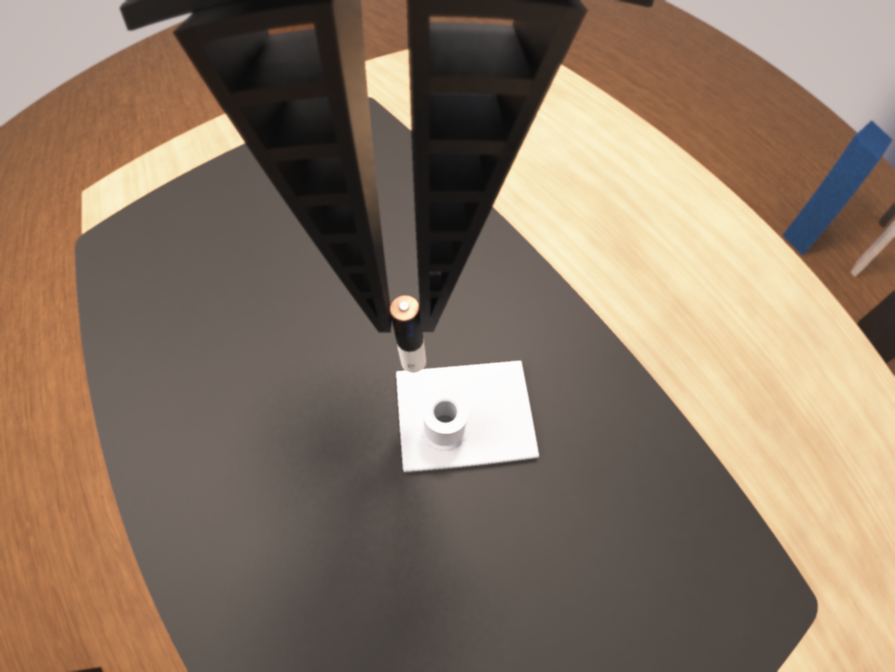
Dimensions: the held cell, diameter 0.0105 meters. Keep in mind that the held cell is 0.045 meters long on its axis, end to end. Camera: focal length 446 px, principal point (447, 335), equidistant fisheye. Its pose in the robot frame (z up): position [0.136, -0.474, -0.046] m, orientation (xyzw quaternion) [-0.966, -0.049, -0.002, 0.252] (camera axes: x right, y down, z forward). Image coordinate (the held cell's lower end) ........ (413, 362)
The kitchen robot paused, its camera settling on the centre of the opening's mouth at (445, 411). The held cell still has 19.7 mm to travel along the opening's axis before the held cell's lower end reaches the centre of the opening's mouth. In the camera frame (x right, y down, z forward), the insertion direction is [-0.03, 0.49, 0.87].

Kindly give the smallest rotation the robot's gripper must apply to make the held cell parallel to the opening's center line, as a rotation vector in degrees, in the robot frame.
[-1, 2, 0]
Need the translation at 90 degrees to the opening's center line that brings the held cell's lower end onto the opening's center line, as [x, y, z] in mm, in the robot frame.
[15.4, -13.4, 0.0]
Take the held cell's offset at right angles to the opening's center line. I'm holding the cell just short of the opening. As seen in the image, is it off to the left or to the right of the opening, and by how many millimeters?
To the left, 13.6 mm
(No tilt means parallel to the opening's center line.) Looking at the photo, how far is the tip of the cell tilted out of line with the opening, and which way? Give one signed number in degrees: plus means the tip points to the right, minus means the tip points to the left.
2.0°
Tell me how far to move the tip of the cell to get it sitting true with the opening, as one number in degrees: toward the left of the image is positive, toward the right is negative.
2.0°
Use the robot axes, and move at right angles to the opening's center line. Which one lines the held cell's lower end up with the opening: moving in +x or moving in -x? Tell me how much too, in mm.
15.4 mm +x
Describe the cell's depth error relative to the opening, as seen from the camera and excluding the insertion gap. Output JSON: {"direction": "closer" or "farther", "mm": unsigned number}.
{"direction": "farther", "mm": 15.3}
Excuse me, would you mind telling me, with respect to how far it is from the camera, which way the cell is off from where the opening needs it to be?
Too far from the camera
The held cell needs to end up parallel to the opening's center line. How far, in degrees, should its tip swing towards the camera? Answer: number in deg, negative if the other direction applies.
0.8
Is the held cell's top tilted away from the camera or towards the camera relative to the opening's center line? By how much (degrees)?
0.8° towards
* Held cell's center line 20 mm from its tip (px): (410, 340)
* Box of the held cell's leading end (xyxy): [402, 351, 425, 373]
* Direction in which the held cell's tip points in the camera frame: [0.01, 0.47, 0.88]
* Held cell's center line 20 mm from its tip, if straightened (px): (411, 339)
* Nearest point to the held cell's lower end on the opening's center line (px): (446, 395)
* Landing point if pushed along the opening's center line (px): (415, 380)
